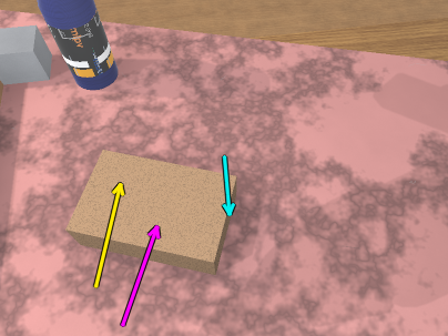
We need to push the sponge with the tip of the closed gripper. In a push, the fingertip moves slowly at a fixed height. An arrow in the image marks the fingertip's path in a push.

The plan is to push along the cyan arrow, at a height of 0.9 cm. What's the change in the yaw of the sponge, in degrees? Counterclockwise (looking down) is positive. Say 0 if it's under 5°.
-27
